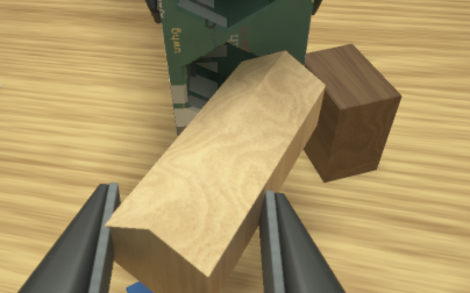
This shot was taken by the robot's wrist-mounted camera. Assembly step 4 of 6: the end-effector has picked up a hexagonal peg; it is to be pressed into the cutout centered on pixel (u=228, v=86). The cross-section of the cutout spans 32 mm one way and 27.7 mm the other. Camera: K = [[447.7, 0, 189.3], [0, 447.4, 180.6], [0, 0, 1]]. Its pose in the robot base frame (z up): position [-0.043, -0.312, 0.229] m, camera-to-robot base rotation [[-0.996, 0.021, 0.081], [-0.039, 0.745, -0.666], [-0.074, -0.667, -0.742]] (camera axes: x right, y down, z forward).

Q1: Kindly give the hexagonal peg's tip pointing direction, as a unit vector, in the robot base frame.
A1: [-0.47, -0.88, 0.00]
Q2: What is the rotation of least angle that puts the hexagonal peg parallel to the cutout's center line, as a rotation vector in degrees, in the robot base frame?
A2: [-2, 1, 28]
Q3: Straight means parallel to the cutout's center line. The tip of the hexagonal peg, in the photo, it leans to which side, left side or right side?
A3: right
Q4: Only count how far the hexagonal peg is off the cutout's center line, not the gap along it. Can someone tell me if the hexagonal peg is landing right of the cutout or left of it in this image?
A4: It's landing right of it.
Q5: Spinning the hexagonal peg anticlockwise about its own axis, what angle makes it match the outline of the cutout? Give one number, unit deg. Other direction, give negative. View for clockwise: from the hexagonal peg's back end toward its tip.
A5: +1.4
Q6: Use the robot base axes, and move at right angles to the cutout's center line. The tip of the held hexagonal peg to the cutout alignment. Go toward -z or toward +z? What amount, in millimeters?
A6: 3 mm -z
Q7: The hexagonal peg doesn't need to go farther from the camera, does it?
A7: Yes, it does.
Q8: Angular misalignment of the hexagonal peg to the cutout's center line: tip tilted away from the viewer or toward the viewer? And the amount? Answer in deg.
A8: 5.4 degrees away
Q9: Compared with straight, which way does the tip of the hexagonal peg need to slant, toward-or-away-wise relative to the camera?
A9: Toward the camera
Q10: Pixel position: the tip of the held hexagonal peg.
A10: [279, 93]
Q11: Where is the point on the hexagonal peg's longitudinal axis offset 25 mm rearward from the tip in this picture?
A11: [244, 143]
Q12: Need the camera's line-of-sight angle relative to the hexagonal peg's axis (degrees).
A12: 41.0
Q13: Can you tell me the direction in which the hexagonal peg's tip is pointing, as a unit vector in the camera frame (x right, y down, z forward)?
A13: [0.50, -0.67, 0.55]
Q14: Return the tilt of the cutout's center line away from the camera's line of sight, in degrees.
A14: 38.5
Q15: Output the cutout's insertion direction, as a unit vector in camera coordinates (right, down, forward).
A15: [0.04, -0.77, 0.64]
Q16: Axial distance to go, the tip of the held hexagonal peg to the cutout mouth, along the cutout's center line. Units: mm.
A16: 8 mm
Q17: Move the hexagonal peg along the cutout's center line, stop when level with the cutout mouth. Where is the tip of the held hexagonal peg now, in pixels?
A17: [277, 77]
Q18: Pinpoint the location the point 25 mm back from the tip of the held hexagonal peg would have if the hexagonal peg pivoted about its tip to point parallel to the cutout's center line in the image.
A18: [287, 152]
